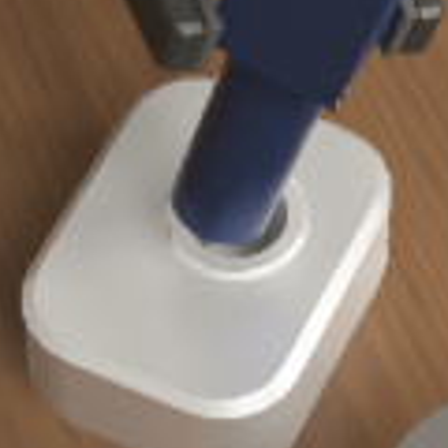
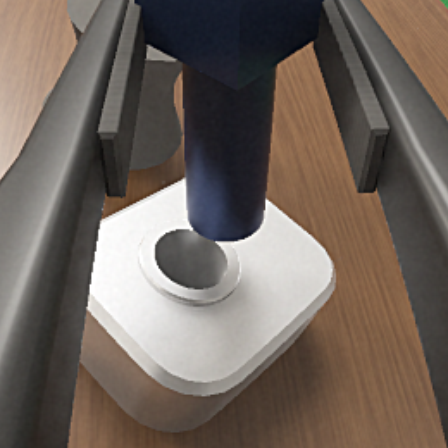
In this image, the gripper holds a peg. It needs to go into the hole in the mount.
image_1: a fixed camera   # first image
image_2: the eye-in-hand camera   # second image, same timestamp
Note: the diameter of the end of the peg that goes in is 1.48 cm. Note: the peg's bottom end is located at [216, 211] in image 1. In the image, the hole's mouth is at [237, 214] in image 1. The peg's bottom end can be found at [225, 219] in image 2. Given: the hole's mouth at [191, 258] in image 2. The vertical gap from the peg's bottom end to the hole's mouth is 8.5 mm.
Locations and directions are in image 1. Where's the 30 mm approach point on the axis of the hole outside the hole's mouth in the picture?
[236, 96]
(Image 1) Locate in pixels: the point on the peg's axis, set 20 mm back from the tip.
[255, 125]
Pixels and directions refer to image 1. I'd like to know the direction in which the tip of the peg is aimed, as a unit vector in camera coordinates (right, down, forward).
[-0.27, 0.57, 0.77]
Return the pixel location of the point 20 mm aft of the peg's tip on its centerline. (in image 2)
[227, 141]
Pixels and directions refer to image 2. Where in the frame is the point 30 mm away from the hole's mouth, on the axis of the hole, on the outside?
[241, 147]
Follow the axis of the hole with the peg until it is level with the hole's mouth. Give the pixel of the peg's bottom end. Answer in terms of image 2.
[212, 246]
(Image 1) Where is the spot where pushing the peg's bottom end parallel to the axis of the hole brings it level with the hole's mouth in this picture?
[217, 243]
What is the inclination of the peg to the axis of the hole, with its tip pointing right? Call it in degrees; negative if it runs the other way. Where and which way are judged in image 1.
-16
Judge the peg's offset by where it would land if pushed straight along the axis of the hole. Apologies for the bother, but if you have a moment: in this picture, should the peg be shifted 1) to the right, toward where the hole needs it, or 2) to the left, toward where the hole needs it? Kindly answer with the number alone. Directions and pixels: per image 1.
1
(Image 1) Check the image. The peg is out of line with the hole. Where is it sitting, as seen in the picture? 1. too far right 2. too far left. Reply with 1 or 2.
2
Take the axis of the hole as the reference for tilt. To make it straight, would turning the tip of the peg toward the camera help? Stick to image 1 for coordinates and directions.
No
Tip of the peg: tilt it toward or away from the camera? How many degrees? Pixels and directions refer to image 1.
Away, 5°
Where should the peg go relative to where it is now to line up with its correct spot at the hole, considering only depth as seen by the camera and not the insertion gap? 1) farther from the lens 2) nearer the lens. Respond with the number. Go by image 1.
1
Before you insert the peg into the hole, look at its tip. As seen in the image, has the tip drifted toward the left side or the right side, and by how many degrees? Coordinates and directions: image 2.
The right side, 16 degrees
